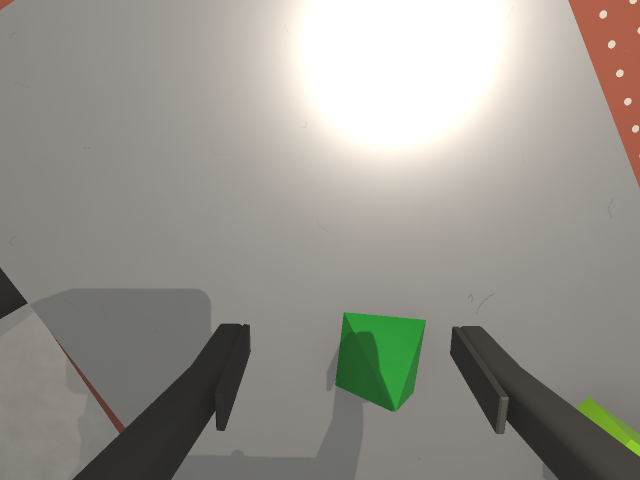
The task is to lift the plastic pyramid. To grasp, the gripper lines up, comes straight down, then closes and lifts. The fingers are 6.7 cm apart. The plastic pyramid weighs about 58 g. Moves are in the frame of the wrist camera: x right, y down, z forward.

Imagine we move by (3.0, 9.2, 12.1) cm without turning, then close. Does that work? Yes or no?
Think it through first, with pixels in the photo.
Open fingertips: (330, 440) and (438, 441)
Their height above the table: 3.7 cm
Way in: clear.
Between the pads: nothing. They close 2.2 cm to the side of it.
Answer: No
